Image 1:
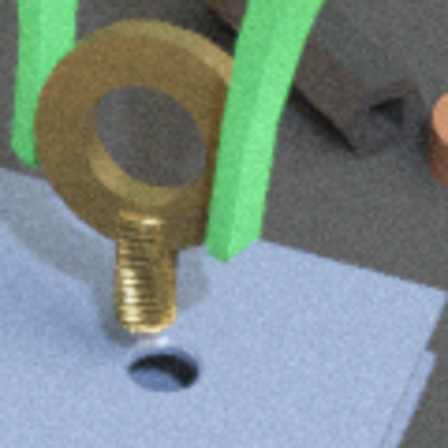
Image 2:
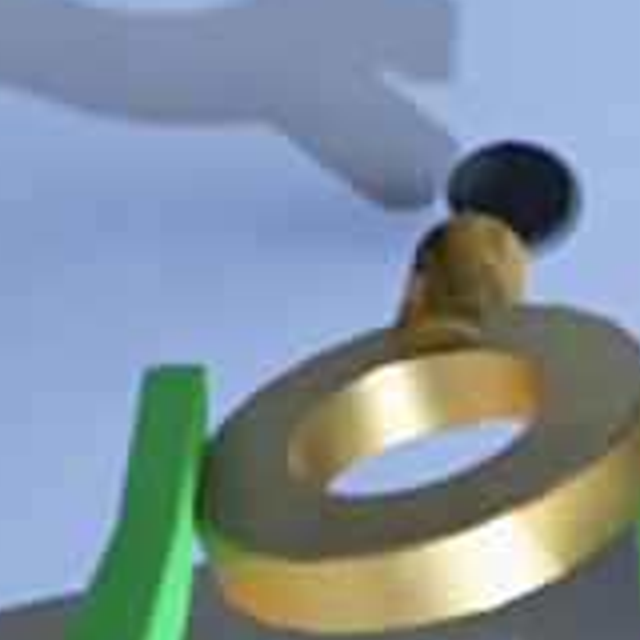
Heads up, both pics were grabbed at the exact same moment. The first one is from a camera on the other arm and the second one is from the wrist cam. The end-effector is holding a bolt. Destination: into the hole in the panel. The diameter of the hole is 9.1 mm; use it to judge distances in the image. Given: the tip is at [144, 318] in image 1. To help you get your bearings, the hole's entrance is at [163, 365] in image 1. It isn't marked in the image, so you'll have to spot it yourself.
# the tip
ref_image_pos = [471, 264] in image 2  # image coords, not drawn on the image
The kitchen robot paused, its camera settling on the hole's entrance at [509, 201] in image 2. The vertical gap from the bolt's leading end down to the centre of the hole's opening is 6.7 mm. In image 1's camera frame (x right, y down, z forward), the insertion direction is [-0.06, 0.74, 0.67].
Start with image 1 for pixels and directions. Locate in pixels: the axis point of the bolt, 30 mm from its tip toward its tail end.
[151, 99]
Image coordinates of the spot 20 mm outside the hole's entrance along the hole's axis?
[173, 241]
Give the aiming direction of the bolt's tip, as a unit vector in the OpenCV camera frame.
[-0.03, 0.85, 0.53]
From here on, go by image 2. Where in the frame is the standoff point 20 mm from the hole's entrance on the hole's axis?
[521, 372]
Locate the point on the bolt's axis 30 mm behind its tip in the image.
[416, 500]
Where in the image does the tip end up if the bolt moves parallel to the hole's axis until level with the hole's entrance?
[468, 210]
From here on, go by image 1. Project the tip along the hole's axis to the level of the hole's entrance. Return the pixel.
[141, 358]
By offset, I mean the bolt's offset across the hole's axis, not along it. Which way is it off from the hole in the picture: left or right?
Left
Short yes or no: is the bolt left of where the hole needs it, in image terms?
Yes
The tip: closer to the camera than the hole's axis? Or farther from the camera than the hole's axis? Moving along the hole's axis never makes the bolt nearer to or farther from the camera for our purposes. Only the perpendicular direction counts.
Farther
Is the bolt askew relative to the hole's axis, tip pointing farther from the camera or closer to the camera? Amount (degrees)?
Closer, 10°
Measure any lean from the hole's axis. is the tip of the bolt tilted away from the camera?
no
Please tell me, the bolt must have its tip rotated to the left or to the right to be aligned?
To the left.
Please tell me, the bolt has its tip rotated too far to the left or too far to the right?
Too far to the right.
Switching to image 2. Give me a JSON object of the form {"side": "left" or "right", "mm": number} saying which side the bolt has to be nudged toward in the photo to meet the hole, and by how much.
{"side": "right", "mm": 2.9}
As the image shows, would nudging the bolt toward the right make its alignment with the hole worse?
No
